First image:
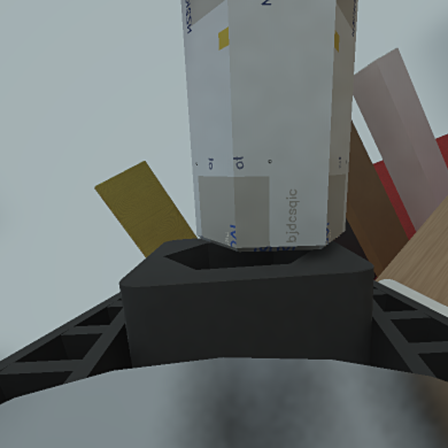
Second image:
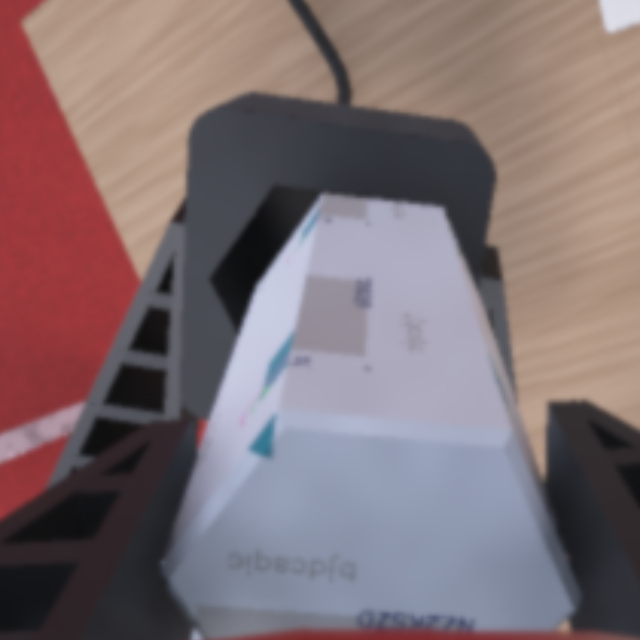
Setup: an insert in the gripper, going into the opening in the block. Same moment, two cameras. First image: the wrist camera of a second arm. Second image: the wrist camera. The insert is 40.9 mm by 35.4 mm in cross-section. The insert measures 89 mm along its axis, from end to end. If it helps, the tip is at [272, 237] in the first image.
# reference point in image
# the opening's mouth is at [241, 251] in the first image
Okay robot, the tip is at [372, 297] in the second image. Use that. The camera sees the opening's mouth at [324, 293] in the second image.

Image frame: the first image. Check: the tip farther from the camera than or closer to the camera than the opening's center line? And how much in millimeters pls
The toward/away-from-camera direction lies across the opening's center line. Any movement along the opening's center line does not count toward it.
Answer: 1.7 mm farther
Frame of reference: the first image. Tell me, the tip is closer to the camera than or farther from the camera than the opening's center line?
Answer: farther
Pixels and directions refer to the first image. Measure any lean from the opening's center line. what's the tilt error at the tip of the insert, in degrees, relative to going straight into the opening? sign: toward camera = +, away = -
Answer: -2°
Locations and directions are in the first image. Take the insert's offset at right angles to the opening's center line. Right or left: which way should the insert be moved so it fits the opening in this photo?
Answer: left
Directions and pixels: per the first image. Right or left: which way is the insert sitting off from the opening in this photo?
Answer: right
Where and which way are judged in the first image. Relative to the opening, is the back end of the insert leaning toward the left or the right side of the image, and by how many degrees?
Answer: Toward the right side, 2 degrees
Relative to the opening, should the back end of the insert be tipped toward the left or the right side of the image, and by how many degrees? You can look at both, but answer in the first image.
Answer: Toward the left side, 2 degrees
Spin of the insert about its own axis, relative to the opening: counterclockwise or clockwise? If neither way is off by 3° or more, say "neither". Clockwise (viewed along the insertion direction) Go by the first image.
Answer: neither
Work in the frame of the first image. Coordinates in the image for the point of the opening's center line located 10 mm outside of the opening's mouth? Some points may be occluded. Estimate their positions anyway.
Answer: [239, 214]
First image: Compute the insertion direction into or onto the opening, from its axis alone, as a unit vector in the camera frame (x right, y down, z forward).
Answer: [0.05, 0.96, 0.26]
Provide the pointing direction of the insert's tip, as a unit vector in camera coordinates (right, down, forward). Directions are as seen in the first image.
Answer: [0.01, 0.96, 0.29]
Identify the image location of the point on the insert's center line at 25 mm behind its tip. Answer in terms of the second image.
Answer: [373, 347]
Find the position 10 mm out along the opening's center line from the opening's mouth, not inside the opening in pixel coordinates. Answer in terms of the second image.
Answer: [320, 308]
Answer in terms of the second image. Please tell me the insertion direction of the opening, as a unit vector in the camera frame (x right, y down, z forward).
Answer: [-0.03, -0.40, 0.92]
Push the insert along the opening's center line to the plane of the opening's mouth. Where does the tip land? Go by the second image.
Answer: [372, 292]
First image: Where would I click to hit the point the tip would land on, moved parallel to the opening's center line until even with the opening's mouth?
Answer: [272, 248]
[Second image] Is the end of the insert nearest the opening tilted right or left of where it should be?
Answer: left
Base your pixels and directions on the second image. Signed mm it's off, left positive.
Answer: -8.6 mm
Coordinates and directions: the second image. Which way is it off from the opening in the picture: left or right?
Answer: Right
